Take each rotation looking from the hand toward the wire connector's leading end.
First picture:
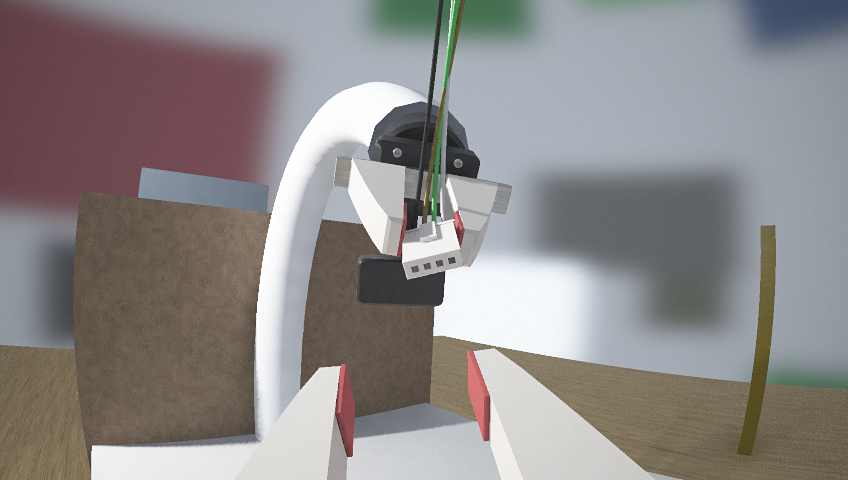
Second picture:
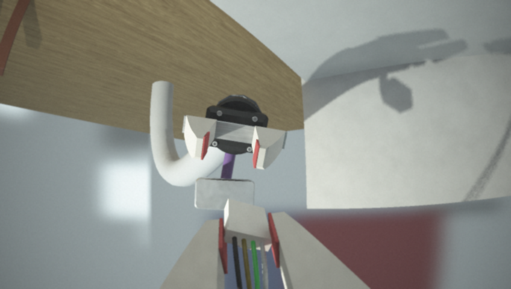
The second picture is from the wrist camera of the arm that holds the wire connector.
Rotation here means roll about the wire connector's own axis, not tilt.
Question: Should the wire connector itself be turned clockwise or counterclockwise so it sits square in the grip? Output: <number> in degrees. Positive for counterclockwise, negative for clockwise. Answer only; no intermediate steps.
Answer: 24.5
